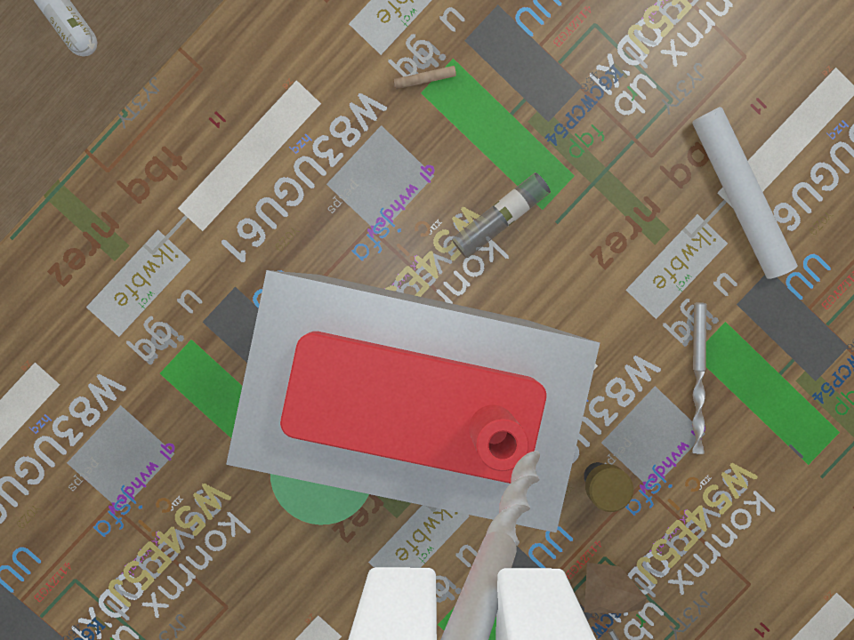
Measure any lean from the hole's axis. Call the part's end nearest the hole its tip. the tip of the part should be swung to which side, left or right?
left
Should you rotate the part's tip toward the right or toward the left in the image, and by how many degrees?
Toward the left, 17°
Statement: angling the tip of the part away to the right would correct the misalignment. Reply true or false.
false
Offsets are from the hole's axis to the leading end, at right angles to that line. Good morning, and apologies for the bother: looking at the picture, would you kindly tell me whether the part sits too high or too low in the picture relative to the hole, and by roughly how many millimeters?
Too high, by 3.4 mm
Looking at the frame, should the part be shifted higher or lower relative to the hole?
Lower
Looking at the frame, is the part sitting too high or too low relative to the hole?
Too high
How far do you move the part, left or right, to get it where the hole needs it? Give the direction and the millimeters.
2.1 mm left
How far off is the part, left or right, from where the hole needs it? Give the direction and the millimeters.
2.1 mm right
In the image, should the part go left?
Yes
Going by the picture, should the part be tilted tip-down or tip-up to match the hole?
tip-down
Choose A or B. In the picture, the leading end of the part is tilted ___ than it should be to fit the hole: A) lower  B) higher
B
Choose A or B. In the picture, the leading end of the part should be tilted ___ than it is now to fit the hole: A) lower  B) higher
A
